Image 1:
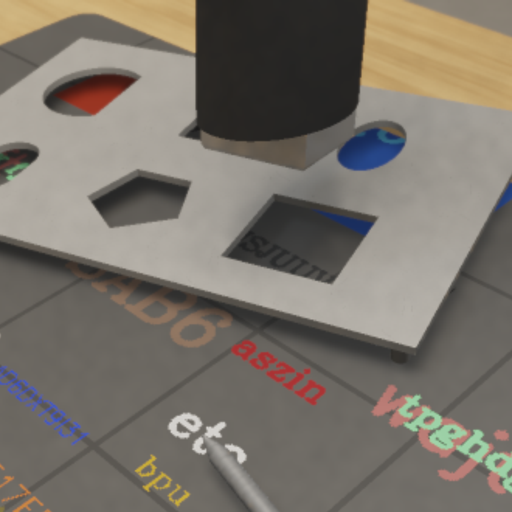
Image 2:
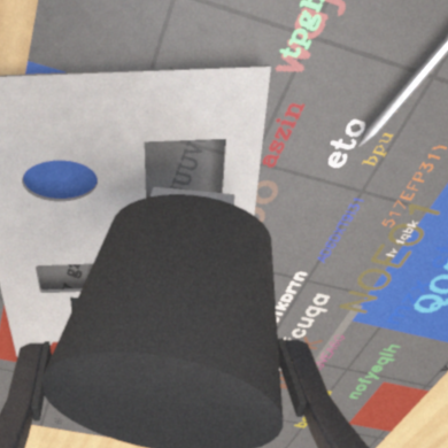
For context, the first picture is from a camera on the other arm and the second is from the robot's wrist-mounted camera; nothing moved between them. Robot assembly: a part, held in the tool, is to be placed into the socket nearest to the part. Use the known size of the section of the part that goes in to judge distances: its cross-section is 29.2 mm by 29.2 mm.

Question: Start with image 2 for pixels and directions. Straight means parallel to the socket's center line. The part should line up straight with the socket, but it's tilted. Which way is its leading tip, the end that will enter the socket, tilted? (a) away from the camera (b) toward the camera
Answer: a

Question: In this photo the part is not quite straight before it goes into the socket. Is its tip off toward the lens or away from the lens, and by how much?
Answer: Away from the lens, 2.8°

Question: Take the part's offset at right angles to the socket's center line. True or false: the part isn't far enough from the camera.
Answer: False

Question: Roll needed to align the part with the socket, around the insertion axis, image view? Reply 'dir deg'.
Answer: ccw 1.7

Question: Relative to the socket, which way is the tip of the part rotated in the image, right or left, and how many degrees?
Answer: Right, 11.7 degrees

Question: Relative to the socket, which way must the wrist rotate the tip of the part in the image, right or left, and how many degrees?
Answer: Left, 11.7 degrees
